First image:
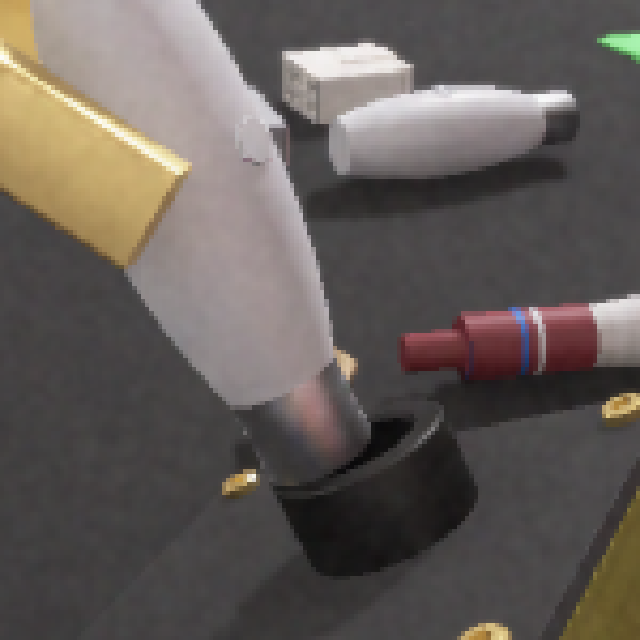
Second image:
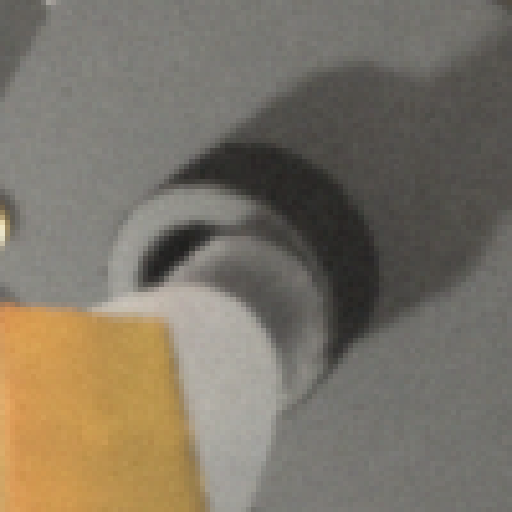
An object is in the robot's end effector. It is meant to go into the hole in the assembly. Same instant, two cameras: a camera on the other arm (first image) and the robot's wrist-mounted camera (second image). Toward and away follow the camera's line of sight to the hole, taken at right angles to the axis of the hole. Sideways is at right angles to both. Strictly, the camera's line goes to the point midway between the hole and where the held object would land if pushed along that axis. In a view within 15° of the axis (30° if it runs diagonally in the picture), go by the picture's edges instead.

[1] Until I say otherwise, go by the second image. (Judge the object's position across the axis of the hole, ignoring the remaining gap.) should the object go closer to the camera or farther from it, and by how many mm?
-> farther from the camera, 3.7 mm
